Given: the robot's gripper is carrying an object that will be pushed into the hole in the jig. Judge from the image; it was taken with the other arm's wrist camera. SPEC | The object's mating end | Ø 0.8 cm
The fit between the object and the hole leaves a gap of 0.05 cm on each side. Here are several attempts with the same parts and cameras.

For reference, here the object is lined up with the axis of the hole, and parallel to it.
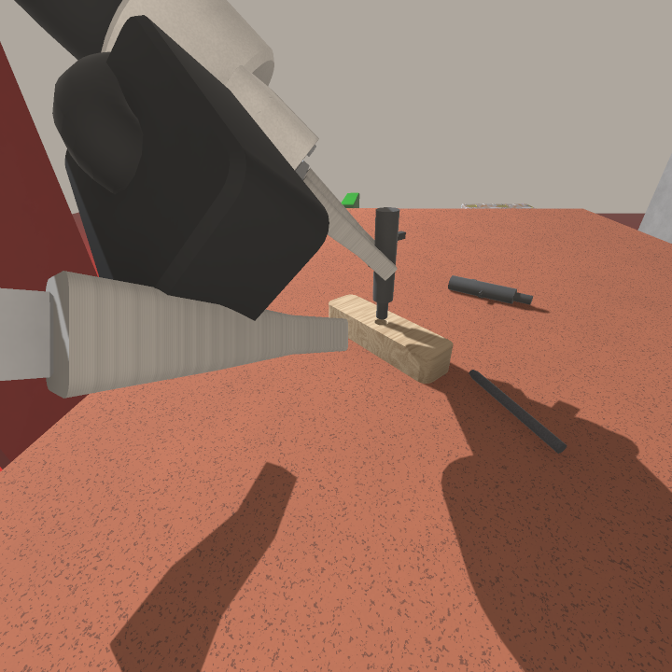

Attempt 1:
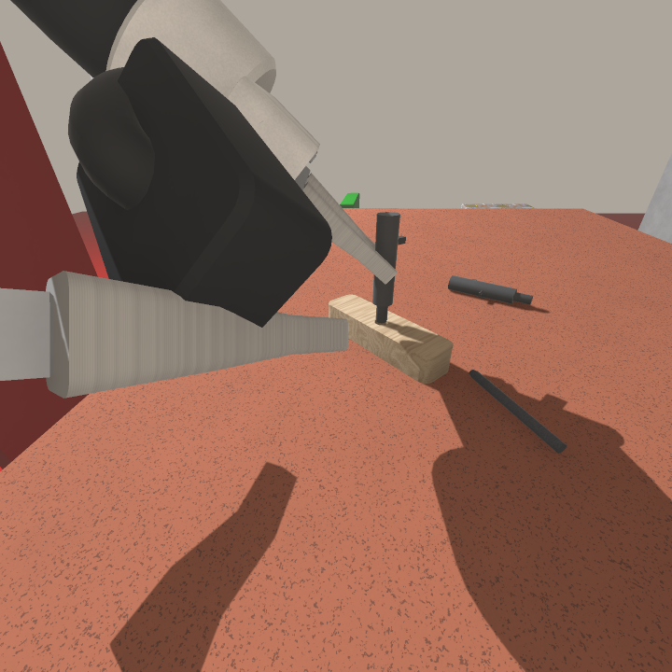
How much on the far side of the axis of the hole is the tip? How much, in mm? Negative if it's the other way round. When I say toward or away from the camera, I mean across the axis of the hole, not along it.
-0.1
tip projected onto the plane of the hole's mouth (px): (381, 322)
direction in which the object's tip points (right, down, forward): [0.00, 0.88, 0.48]

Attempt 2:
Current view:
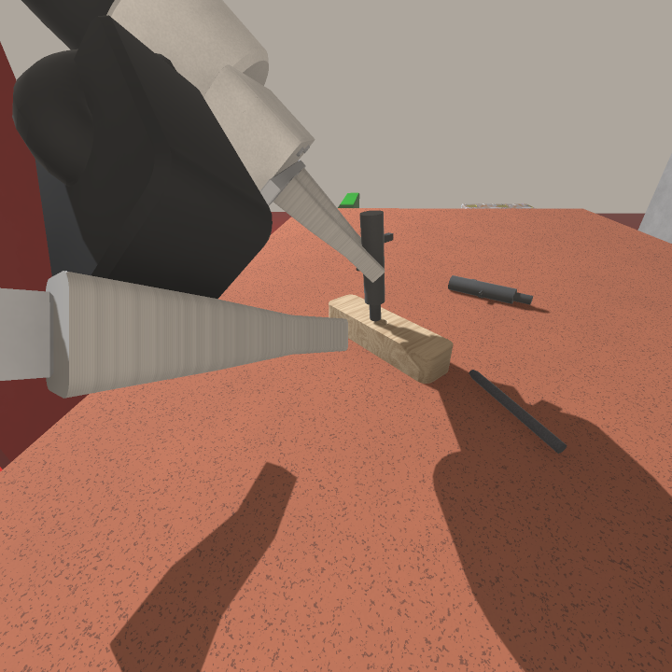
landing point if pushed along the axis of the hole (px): (375, 321)
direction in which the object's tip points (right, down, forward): [0.09, 0.85, 0.52]

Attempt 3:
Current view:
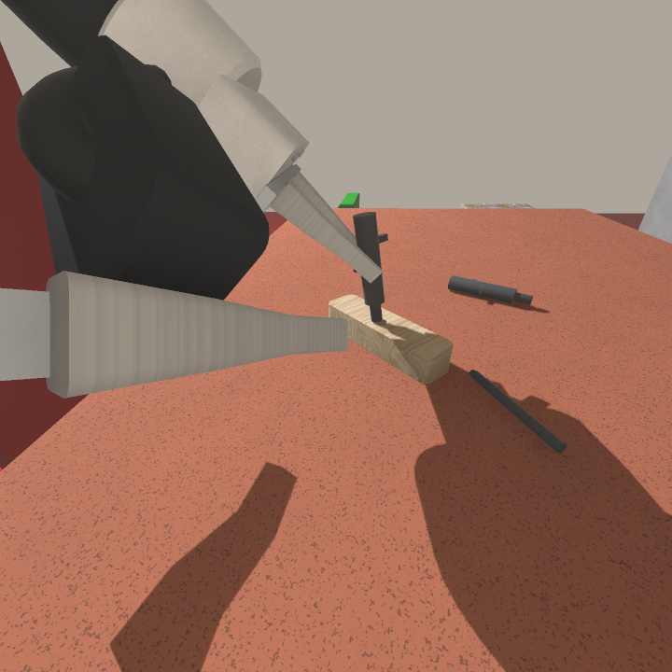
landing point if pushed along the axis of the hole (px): (376, 321)
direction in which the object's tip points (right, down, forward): [0.16, 0.87, 0.47]

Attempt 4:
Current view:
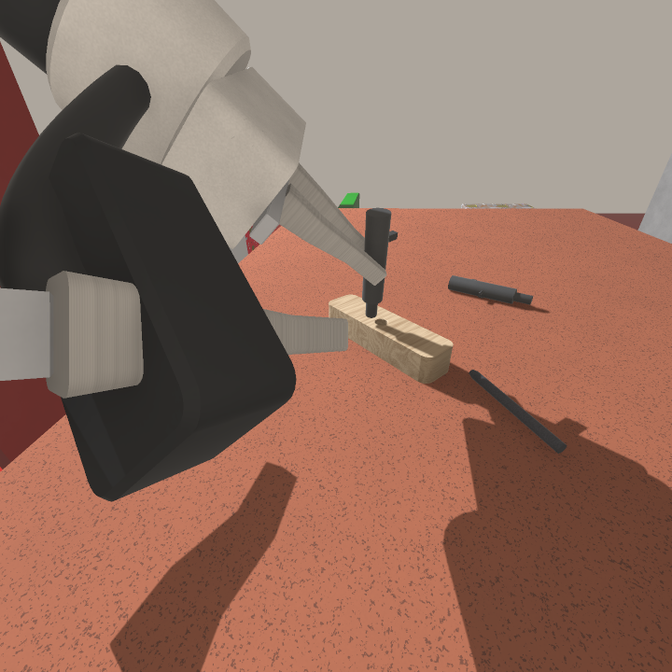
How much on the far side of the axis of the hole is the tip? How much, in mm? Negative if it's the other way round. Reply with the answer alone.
-1.3
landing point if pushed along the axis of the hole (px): (370, 322)
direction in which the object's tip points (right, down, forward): [0.01, 0.75, 0.66]

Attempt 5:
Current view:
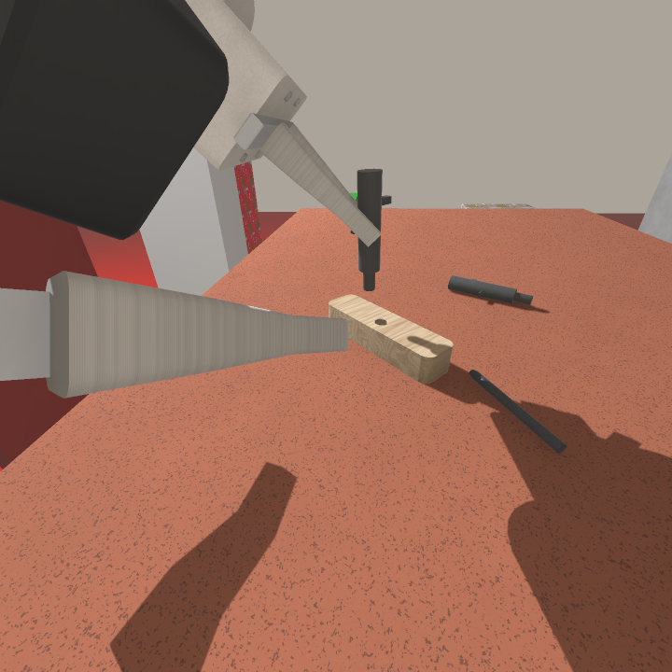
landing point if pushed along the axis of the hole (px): (368, 322)
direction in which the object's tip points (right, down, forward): [0.05, 0.84, 0.54]

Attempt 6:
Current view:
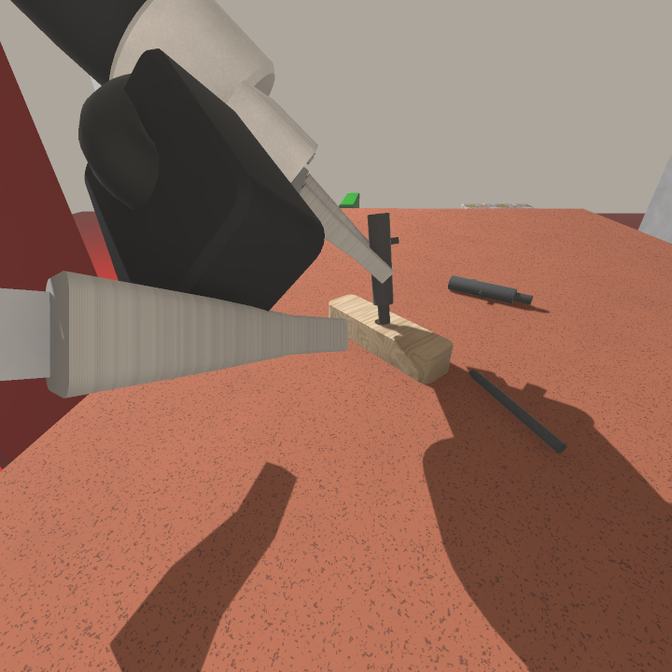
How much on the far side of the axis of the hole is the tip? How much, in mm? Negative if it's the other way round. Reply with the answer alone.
-3.4
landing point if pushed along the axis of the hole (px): (384, 324)
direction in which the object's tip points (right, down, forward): [0.10, 0.95, 0.29]

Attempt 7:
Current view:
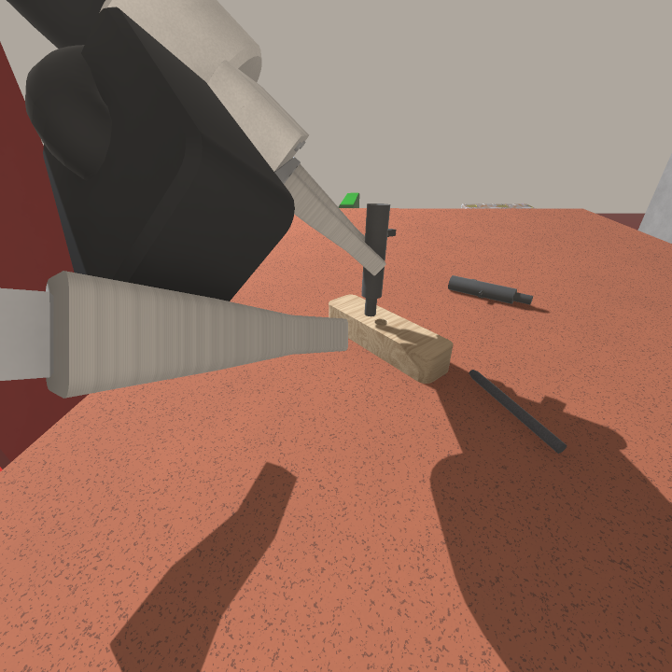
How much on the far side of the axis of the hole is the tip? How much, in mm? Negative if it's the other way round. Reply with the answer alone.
-1.5
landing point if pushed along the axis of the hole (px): (369, 322)
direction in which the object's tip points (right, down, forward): [-0.03, 0.90, 0.44]
